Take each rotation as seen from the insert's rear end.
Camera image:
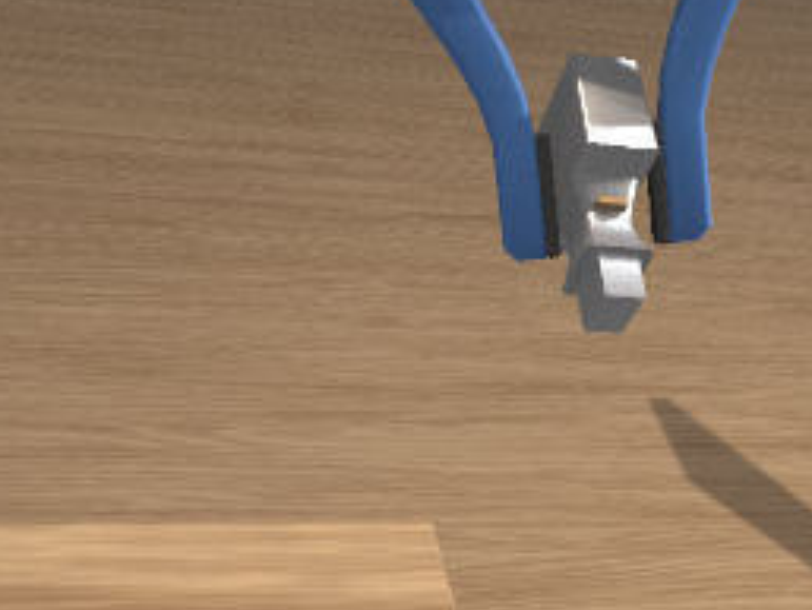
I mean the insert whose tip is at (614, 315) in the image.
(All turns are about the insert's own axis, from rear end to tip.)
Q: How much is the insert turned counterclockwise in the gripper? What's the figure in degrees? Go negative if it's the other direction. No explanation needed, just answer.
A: 19.1
